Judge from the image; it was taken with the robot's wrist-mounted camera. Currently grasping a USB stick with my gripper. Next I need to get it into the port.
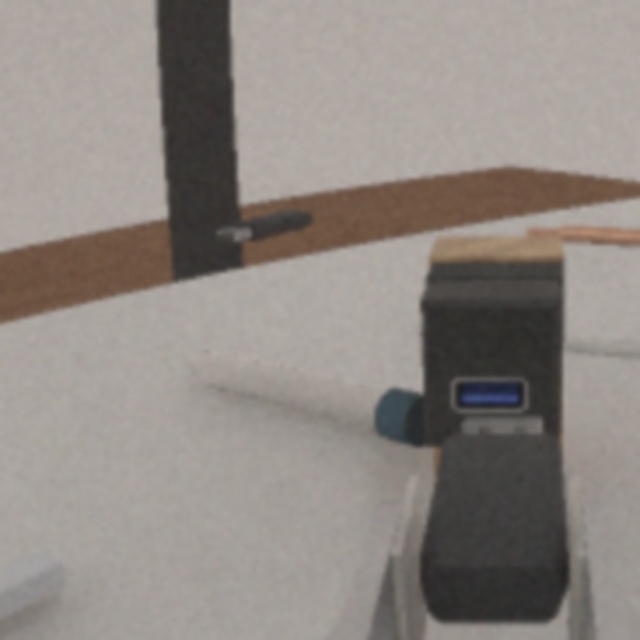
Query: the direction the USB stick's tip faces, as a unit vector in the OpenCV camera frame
[0.00, -0.42, 0.91]

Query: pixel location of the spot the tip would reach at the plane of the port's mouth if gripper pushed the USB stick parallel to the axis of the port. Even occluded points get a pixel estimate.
[507, 379]

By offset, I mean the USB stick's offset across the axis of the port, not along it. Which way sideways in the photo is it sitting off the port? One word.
right

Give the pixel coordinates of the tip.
[503, 431]

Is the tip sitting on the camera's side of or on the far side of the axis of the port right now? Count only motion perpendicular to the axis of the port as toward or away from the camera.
camera's side

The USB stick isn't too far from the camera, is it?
No, it isn't.

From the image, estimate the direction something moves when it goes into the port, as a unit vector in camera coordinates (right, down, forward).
[0.00, -0.42, 0.91]

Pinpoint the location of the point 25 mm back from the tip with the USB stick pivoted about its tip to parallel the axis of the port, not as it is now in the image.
[499, 495]

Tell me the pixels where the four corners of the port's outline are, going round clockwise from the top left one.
[454, 381], [525, 381], [525, 408], [454, 408]

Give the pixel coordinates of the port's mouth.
[489, 395]

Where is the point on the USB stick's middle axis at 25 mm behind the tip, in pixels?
[499, 496]

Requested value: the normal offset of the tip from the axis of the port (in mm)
4.2
